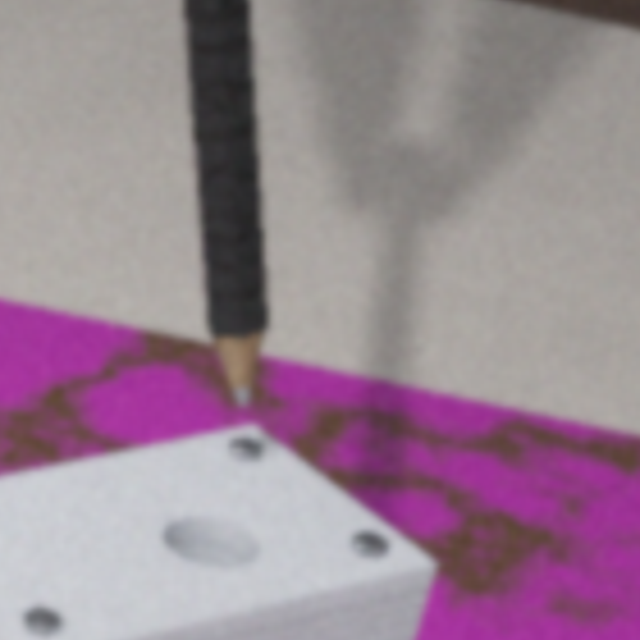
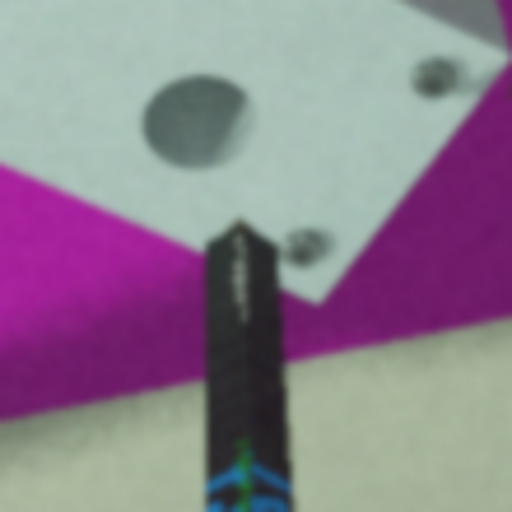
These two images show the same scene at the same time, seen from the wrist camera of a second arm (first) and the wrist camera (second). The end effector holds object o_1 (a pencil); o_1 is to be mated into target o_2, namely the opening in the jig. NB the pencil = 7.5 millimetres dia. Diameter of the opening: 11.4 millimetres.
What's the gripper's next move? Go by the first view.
Tilt the pencil's tail end 14.9 degrees right, pivoting on its leading end. Move the pencil 0.0028 m toward the camera. Then slide it straight in.
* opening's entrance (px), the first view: [211, 541]
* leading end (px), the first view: [243, 403]
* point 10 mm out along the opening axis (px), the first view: [228, 468]
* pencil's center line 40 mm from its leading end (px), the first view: [220, 61]
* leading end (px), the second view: [239, 221]
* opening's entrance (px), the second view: [199, 123]
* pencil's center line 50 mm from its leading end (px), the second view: [247, 475]
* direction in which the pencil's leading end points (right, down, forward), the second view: [-0.01, -0.34, 0.94]
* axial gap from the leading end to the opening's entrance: 0.0170 m
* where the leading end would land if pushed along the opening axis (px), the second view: [227, 116]
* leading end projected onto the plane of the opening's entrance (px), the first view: [214, 530]
